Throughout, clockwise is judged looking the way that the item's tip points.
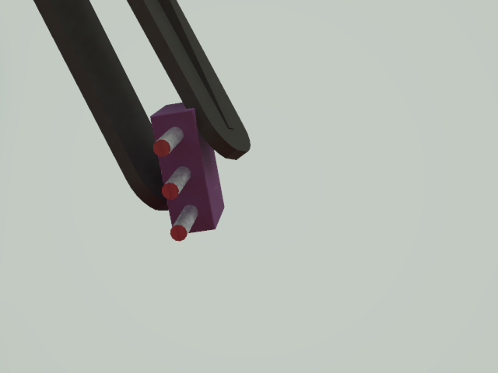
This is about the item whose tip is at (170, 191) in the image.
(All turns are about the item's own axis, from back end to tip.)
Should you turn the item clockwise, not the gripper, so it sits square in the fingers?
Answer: yes
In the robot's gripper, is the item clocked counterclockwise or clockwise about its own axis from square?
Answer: counterclockwise
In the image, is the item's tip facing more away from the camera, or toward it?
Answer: toward
